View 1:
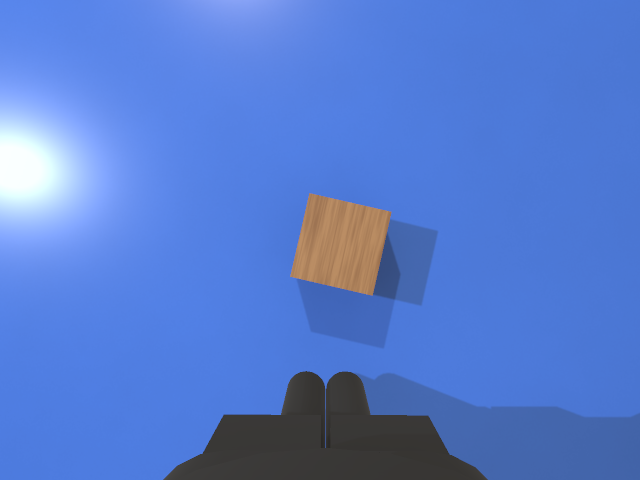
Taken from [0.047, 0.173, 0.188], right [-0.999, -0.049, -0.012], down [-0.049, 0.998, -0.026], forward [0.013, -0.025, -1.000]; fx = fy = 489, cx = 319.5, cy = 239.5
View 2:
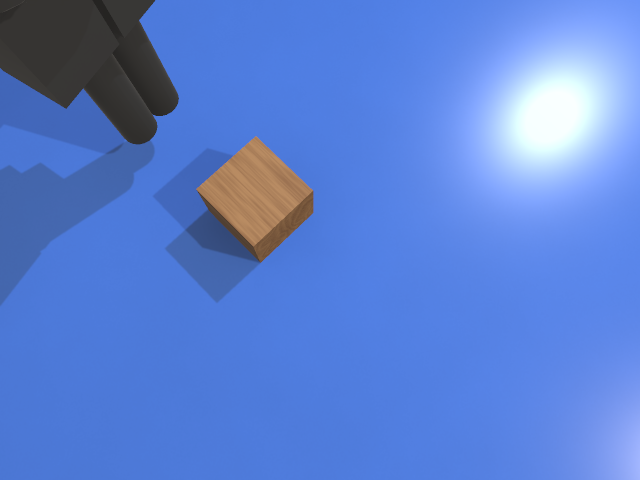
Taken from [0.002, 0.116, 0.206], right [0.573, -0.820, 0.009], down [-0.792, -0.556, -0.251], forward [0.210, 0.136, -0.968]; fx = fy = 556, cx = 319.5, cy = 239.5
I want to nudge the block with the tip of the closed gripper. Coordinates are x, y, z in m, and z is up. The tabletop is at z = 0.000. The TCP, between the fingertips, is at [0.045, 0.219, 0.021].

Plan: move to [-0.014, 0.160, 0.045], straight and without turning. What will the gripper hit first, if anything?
Nothing

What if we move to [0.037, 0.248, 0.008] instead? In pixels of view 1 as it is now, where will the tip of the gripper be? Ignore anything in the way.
[343, 459]
